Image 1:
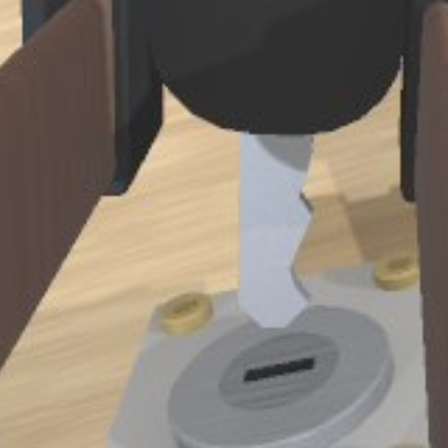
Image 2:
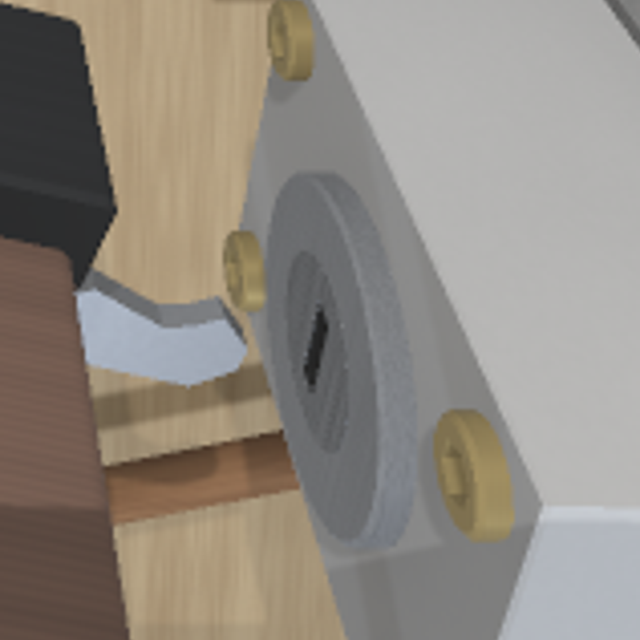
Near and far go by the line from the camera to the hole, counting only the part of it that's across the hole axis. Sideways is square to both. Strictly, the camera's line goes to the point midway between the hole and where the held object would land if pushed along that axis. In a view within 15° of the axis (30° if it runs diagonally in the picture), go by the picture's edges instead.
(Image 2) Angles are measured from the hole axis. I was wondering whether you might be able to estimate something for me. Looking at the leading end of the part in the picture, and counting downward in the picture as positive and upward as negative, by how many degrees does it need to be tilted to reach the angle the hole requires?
-9°

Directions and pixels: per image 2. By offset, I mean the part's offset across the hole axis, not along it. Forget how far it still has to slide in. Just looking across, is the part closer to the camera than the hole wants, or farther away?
closer

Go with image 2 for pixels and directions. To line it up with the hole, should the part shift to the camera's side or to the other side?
the other side

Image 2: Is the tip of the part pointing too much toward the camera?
No
